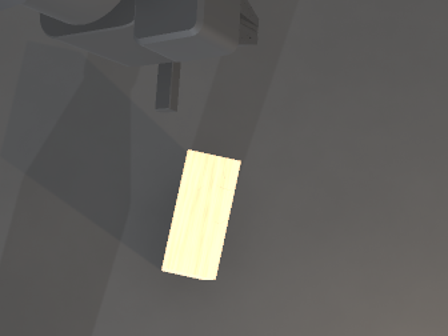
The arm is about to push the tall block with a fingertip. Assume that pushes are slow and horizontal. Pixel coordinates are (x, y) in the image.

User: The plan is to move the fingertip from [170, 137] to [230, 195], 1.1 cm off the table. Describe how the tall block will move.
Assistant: It slides, and turns clockwise by about 25° (seen from above).
